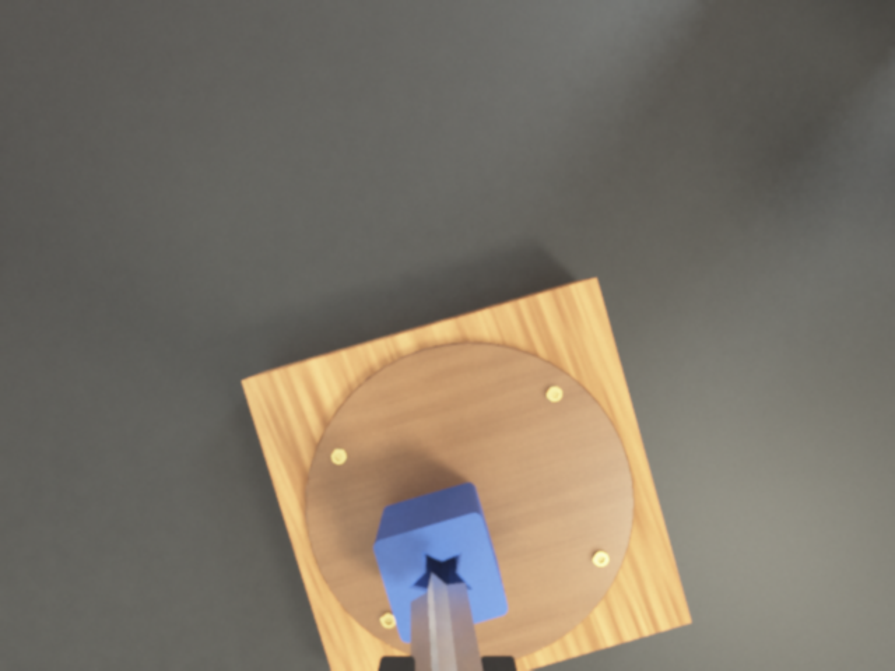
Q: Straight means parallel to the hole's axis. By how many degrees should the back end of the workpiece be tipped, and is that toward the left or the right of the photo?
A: 2.4°, toward the left.

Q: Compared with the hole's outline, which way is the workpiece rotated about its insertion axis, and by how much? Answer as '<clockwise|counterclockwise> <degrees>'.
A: clockwise 16.2

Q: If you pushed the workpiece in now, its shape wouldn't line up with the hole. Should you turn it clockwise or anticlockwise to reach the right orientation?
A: Turn it anticlockwise.
